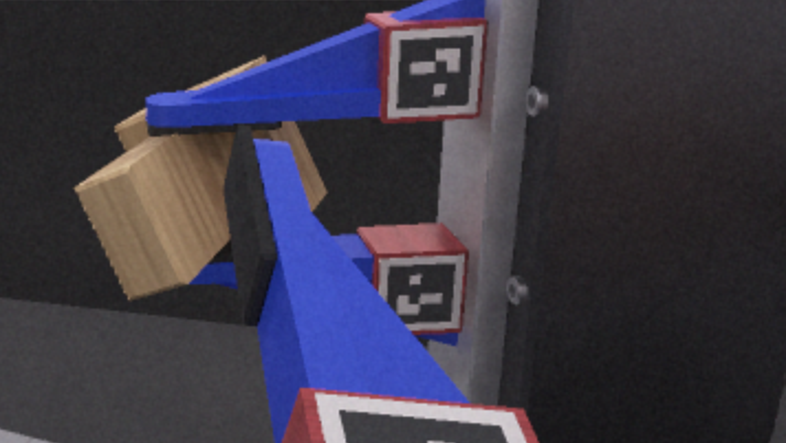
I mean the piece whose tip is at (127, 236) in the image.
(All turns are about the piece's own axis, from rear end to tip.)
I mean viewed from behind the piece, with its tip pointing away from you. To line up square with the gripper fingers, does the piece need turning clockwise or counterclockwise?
Counterclockwise

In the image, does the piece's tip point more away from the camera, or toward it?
Toward

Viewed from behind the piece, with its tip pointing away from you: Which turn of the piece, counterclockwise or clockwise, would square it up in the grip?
Counterclockwise
